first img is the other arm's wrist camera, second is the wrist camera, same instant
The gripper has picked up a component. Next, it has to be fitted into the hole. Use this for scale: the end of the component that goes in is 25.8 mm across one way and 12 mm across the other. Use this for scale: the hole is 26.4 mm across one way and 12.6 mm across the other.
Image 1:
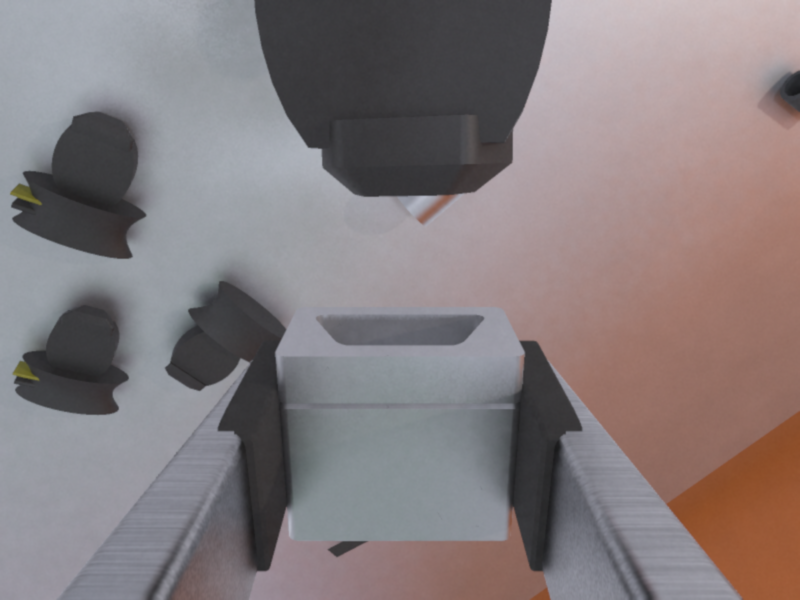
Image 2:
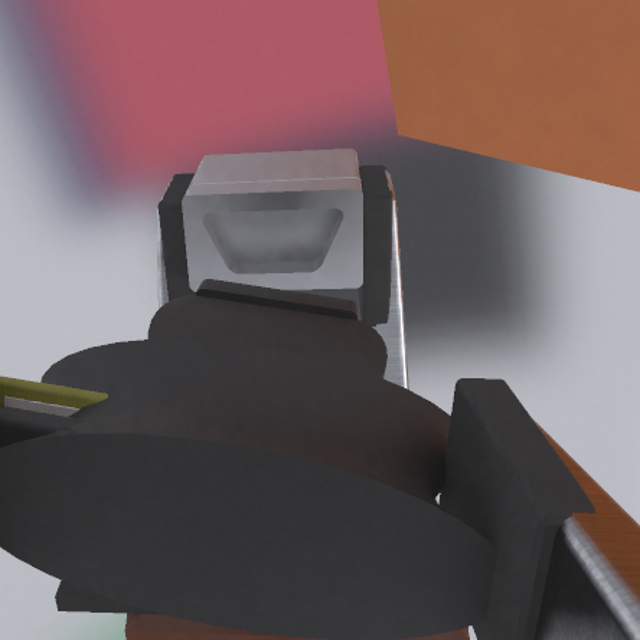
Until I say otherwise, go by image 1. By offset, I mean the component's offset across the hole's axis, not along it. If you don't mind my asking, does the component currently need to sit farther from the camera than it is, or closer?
farther

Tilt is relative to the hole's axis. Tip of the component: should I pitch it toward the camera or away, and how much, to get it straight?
Away, 5°

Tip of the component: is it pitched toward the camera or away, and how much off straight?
Toward, 5°

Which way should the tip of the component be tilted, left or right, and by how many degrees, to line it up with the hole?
Left, 2 degrees

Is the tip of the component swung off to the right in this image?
Yes.

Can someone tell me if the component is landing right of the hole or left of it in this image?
It's landing right of it.

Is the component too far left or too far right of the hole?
right
